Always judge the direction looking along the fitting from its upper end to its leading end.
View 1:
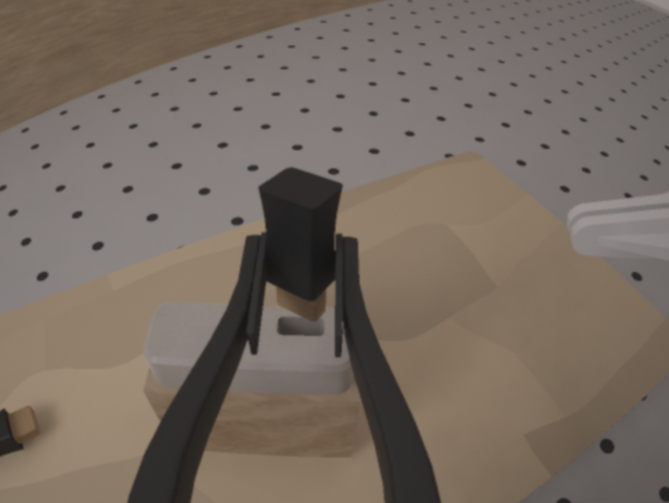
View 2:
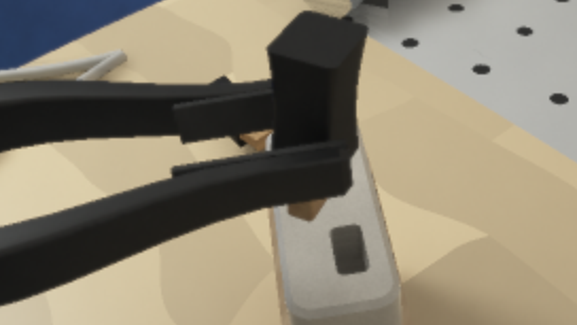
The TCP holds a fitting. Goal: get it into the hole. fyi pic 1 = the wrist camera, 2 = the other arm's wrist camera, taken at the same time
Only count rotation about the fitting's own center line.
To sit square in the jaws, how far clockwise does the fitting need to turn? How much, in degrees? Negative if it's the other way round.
-32

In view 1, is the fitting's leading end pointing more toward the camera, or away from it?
away
